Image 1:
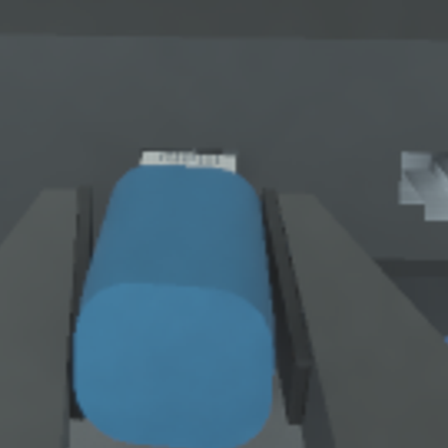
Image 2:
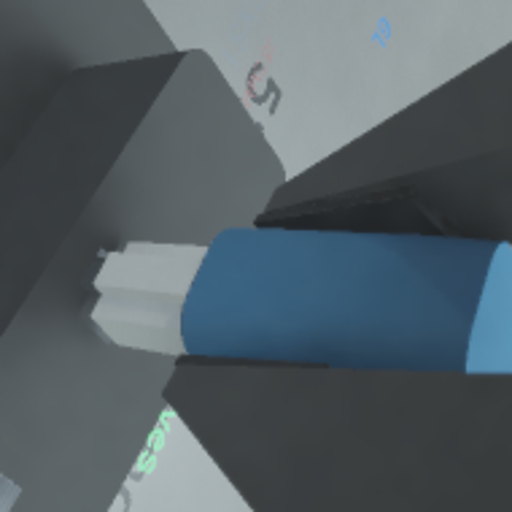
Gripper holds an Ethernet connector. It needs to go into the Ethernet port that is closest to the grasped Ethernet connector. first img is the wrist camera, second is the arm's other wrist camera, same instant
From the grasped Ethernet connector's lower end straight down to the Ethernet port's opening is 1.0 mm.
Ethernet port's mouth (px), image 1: (188, 175)
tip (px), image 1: (189, 178)
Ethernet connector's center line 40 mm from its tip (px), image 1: (174, 343)
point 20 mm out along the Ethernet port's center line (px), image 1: (201, 257)
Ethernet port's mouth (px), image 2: (115, 291)
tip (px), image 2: (121, 292)
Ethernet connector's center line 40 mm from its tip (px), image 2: (454, 333)
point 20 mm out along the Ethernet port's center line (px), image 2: (237, 314)
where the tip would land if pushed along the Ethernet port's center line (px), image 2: (116, 291)
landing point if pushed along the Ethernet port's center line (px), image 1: (188, 174)
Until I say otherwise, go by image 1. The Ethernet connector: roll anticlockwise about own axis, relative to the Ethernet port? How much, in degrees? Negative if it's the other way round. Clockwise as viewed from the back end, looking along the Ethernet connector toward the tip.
0
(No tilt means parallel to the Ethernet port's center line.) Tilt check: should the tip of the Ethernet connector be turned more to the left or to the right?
left
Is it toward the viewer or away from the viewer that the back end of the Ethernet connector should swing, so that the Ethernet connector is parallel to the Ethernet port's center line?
away
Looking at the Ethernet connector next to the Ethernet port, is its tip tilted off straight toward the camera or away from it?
Its tip is tilted off away from the camera.
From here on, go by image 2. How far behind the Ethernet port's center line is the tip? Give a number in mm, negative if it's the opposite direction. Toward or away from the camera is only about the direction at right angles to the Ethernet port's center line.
0
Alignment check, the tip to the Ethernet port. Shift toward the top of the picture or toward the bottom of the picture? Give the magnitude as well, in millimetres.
0 mm
